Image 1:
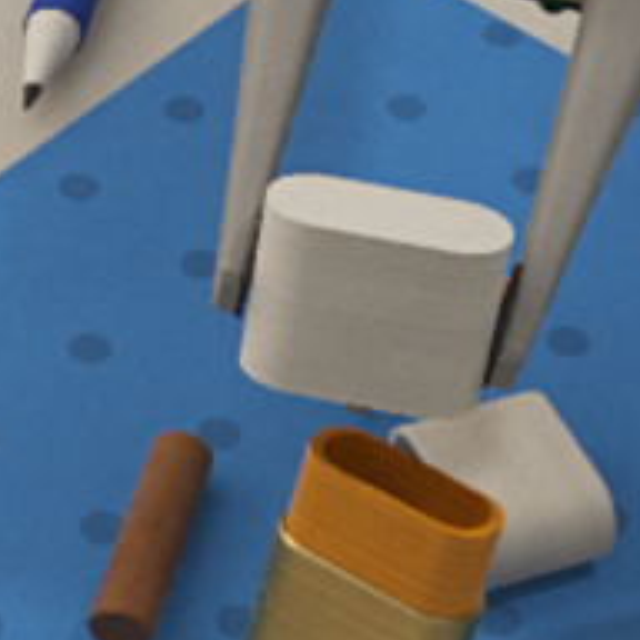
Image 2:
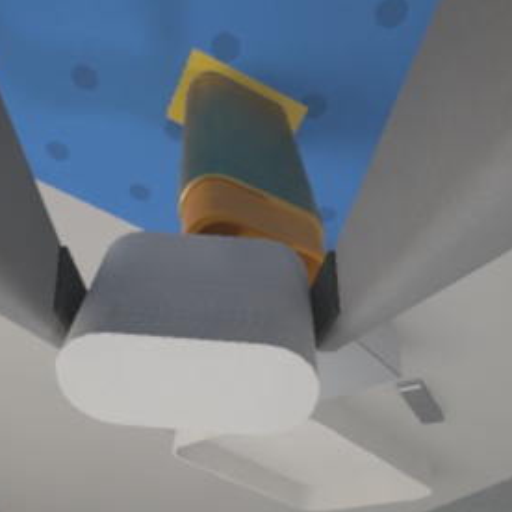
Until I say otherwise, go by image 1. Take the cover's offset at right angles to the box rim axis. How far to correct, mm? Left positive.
-12.4 mm
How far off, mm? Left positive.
12.4 mm
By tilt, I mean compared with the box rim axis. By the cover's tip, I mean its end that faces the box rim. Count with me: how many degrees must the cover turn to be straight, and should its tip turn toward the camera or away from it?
2 degrees, away from the camera.
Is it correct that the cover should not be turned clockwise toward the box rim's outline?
No
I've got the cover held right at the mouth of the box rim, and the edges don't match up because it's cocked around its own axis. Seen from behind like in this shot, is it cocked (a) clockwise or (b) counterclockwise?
b
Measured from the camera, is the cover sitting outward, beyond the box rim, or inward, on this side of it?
Outward
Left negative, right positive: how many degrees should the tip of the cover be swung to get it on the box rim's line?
-6°
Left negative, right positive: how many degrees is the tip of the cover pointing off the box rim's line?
6°
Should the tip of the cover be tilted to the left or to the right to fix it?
The tip should be tilted to the left.
